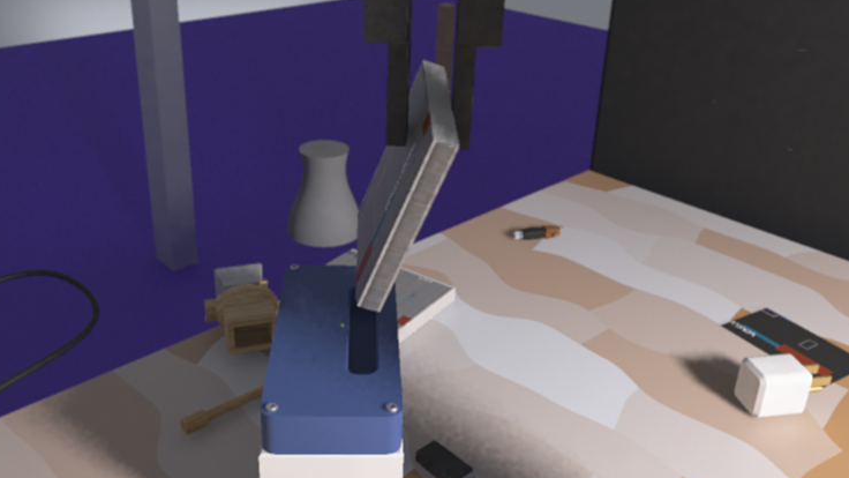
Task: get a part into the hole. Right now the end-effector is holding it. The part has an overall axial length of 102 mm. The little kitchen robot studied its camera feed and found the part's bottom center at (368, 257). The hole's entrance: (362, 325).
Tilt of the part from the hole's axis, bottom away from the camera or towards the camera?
away
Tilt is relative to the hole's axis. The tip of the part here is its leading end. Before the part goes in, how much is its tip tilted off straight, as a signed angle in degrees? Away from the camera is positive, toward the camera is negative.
+9°
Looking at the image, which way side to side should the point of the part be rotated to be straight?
Right
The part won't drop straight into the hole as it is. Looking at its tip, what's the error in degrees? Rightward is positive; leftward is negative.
-19°
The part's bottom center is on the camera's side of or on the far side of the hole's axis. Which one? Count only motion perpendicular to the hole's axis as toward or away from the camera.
far side
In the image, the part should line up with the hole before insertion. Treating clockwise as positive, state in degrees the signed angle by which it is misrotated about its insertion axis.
-2°
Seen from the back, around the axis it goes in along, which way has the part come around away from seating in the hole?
Counterclockwise
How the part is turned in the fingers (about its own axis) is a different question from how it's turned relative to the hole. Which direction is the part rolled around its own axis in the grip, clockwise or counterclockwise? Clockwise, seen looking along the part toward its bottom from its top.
counterclockwise
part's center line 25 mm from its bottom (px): (384, 222)
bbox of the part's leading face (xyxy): [356, 212, 380, 310]
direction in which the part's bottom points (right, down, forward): [-0.35, 0.79, 0.50]
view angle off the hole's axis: 57 degrees
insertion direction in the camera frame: [-0.03, 0.92, 0.40]
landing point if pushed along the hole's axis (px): (367, 314)
